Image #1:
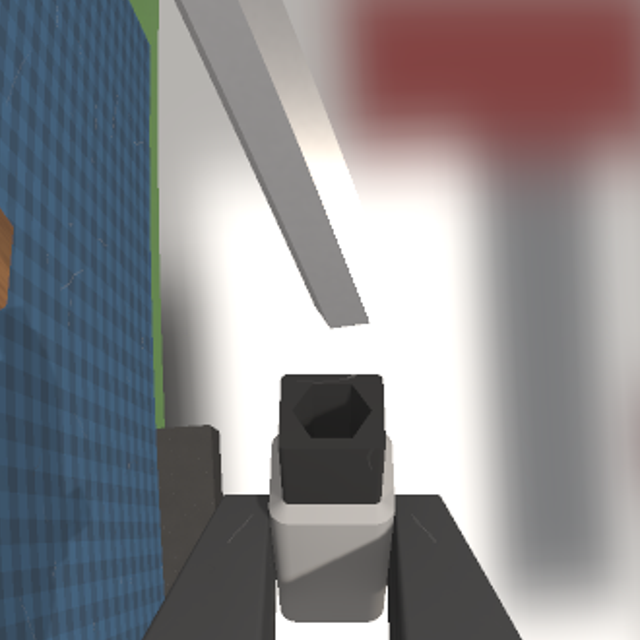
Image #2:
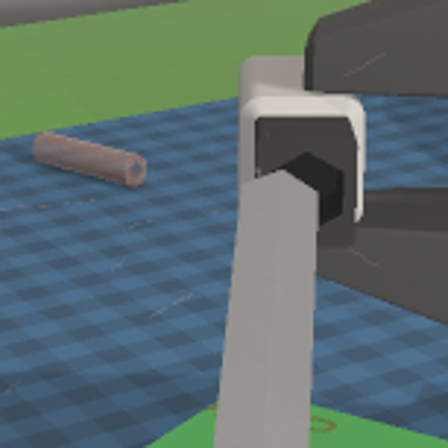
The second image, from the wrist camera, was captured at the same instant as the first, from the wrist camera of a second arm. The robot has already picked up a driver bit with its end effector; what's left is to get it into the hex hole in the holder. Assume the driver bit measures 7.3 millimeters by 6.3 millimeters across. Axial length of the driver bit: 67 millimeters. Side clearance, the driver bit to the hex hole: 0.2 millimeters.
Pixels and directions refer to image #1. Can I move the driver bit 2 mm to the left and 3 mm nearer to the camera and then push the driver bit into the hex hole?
Not yet. Tilt the driver bit's rear end 18° to the right and 3° nearer to the camera, pivoting on its leading end. Roll it 6° anticlockwise, as seen from its rear end. Then make that move, and slide it straight in.
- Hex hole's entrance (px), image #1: (331, 410)
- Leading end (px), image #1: (355, 303)
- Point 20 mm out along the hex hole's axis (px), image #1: (331, 258)
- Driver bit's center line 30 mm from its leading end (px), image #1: (230, 7)
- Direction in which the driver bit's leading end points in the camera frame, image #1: [0.30, 0.56, 0.77]
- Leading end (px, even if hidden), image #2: (277, 204)
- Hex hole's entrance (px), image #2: (306, 193)
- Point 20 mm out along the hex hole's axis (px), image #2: (317, 255)
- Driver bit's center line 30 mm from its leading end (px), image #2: (260, 438)
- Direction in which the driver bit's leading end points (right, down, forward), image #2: [0.06, -0.60, 0.80]
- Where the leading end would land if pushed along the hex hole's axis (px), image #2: (274, 170)
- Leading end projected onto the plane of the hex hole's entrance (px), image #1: (352, 387)
